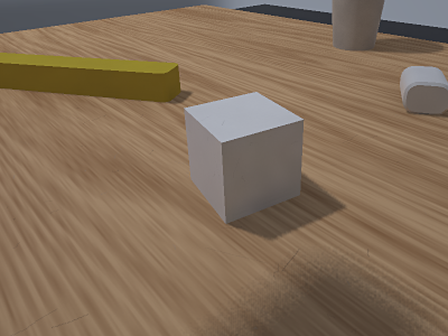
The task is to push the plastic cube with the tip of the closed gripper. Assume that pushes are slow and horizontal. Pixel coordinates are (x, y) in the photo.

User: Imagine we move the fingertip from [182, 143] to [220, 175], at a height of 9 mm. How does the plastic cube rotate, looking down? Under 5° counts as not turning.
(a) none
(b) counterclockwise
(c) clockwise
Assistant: b
